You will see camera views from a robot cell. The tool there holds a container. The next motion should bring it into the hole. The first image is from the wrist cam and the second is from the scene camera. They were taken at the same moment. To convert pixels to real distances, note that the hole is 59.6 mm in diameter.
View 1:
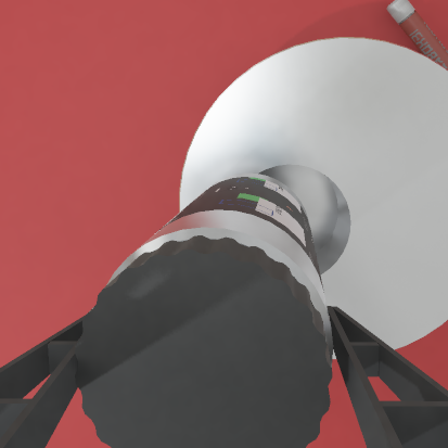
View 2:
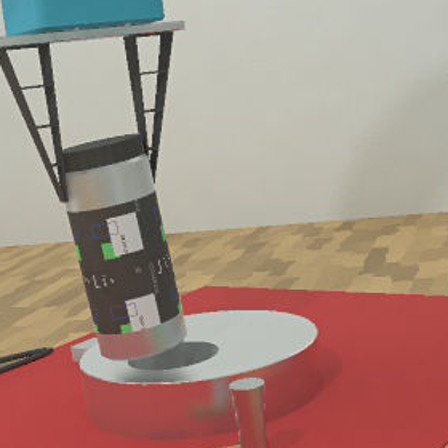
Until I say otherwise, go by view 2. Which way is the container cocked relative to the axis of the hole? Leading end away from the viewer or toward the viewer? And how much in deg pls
1.3° away
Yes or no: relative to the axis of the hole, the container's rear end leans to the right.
No
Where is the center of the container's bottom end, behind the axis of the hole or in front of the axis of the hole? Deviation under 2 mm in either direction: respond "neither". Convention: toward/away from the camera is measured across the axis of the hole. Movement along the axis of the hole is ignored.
In front
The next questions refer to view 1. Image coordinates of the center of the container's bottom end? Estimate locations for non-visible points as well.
(249, 232)
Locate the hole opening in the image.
(289, 225)
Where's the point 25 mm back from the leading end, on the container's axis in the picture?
(244, 246)
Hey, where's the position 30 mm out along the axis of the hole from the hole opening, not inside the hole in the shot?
(295, 241)
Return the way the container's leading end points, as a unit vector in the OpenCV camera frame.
[0.10, -0.13, 0.99]
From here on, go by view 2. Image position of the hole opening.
(173, 355)
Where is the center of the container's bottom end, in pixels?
(144, 345)
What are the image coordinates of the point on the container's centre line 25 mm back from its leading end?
(136, 307)
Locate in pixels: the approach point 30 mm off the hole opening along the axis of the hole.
(167, 309)
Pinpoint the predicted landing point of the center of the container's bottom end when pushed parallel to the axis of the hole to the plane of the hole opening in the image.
(147, 363)
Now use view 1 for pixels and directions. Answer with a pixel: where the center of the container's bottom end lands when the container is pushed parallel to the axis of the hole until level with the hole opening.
(248, 226)
